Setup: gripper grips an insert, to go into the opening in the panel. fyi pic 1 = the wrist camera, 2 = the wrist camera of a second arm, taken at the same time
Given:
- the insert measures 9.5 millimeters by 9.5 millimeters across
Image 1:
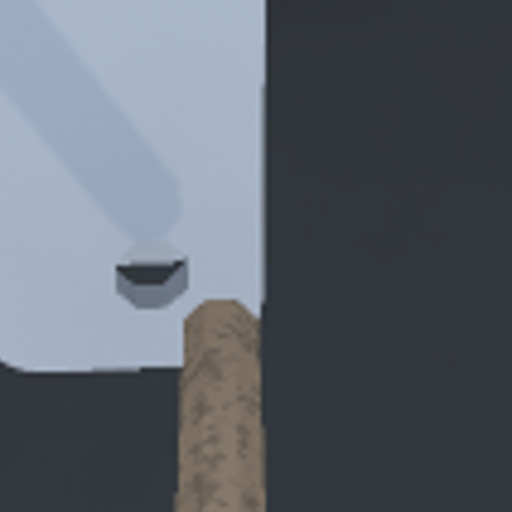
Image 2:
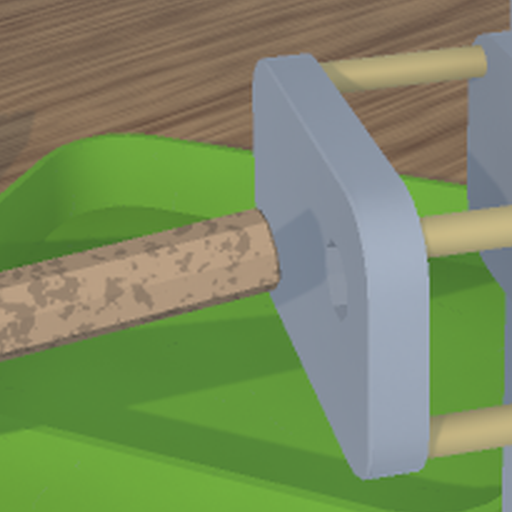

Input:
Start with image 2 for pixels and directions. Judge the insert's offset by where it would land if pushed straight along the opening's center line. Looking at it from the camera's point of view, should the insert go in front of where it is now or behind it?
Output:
behind

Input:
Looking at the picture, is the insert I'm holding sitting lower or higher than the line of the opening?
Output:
higher

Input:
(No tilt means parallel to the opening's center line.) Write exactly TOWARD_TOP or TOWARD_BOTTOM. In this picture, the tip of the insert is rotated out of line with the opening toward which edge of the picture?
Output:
TOWARD_TOP
